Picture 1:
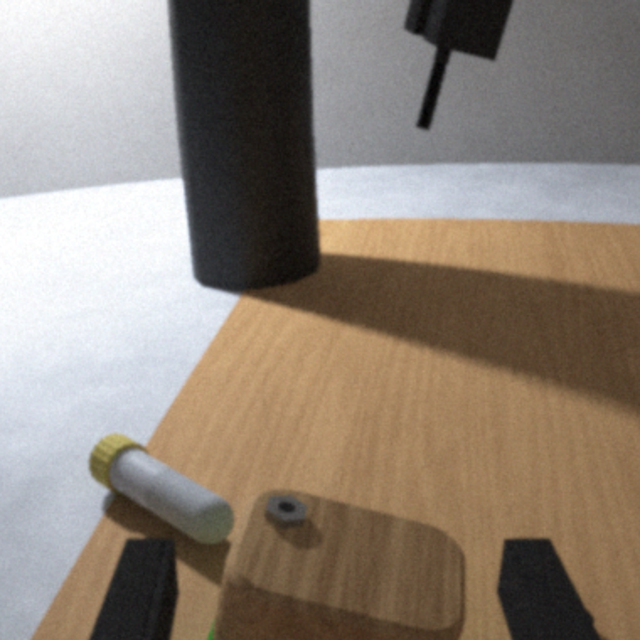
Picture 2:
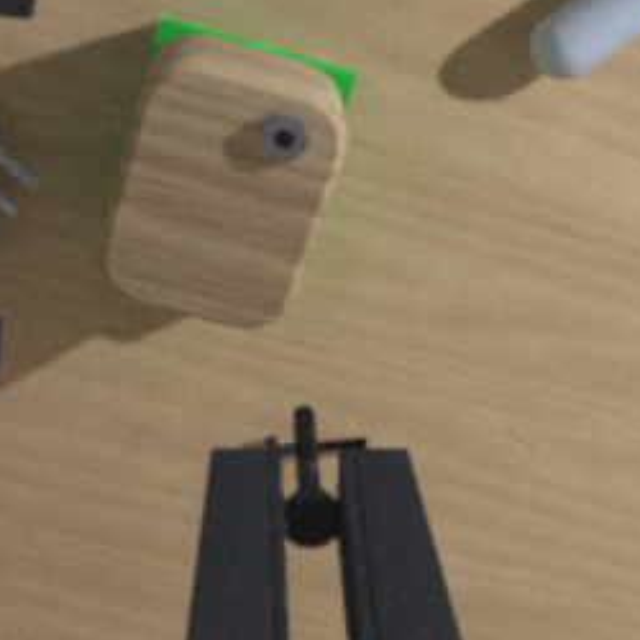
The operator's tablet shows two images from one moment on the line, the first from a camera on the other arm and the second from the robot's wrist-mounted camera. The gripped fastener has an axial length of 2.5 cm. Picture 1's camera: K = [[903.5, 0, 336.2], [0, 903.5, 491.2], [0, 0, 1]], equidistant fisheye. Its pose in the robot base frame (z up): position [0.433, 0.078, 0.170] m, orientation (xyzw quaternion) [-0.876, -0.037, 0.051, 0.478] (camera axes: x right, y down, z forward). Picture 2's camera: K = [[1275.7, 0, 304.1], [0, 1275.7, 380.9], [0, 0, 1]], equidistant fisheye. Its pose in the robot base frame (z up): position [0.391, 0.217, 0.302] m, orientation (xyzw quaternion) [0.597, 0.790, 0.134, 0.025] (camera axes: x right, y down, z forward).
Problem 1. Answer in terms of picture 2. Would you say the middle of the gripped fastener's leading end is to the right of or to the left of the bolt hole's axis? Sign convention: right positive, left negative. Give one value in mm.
+0.1
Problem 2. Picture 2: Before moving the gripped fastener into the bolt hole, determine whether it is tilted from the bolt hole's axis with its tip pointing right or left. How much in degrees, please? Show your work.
Tip at (303, 413)
20 mm back along its center line: (309, 500)
If it were straight, that would be at (309, 500)
The difference has a component of 0.0 px left
At about 8.42 px/mm, that's 0.0 / 8.42 = 0.0 mm
Its back end leans asin(0.0 / 20) = 0° that way
So: 0°
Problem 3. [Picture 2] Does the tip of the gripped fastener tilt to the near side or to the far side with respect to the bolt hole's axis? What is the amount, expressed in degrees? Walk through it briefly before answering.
If it were straight, the gripped fastener would be seen about 31° from end-on
It's seen about 31° from end-on
Its back end leans 31 - 31 = 0°
So: 0°
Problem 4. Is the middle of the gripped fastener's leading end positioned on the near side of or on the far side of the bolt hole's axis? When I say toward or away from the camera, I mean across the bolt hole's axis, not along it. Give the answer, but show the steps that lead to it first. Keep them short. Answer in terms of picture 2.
Picture 2: tip at (303, 413), bolt hole at (283, 139)
Picture 1: tip at (422, 128), bolt hole at (286, 507)
Let g be the gap along the axis, d the offset away from picture 2's camera, and s the offset to the right in picture 2
s ≈ 0.1 mm
In picture 2 it looks 36.1 mm out along the axis: 0.32 g + 0.95 d = 36.1
In picture 1 it looks 74.3 mm out along the axis: 0.82 g + 0.2 d + 0.54 s = 74.3
Solving: g = 88.6 mm, d = 8.2 mm
So: Far side
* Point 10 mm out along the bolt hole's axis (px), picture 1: (295, 471)
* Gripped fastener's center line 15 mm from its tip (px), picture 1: (443, 53)
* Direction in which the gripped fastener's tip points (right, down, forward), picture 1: [-0.22, 0.80, 0.55]
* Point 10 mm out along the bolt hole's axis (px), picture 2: (285, 156)
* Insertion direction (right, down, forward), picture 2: [-0.04, -0.49, 0.87]
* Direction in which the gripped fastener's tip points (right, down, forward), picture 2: [-0.04, -0.49, 0.87]
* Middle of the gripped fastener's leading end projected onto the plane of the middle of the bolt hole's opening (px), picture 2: (287, 178)
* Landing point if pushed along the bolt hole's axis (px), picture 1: (320, 508)
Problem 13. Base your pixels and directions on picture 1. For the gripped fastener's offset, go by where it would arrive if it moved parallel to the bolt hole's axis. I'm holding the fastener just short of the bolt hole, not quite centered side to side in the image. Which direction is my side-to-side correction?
Leftward.
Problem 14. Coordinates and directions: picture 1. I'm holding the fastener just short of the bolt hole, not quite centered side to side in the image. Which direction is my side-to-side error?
Rightward.
